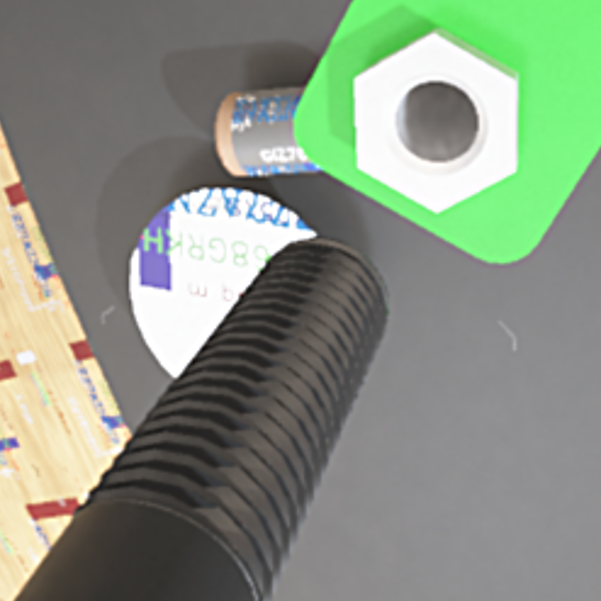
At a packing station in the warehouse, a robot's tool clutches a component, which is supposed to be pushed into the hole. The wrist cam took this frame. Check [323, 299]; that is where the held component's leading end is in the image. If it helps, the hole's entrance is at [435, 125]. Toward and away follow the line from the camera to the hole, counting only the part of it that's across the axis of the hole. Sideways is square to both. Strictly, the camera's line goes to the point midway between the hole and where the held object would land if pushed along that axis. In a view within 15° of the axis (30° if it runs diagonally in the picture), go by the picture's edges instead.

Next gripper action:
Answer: Shift the component 2.0 mm right and 3.5 mm away from the camera. Then guide it straight in.

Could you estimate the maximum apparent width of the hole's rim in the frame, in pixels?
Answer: 87 px

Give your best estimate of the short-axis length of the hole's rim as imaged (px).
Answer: 83 px

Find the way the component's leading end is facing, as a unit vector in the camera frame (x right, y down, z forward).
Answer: [0.04, -0.32, 0.95]

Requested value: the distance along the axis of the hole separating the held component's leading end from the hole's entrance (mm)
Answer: 85.0 mm

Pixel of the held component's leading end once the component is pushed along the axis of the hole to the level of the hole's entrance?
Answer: [434, 104]
